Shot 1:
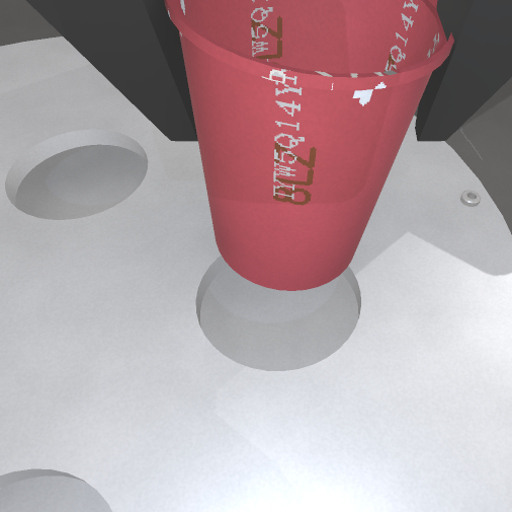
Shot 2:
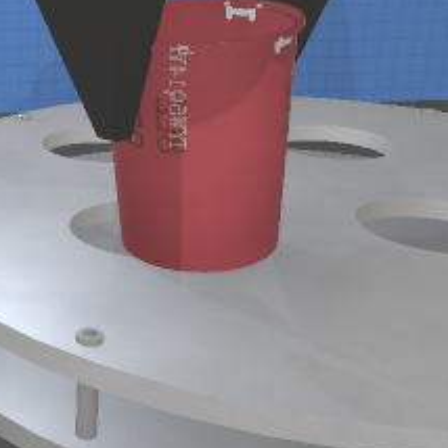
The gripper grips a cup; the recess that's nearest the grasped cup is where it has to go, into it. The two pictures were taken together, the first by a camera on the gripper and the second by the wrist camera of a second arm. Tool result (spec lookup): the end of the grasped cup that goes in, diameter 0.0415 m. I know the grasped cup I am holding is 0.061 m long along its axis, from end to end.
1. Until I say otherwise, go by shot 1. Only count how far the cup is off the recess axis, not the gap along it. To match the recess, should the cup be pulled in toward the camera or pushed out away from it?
Pulled in
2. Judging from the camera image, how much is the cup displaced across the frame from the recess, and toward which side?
2.8 mm toward the right
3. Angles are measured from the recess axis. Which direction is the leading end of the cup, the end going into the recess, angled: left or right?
left
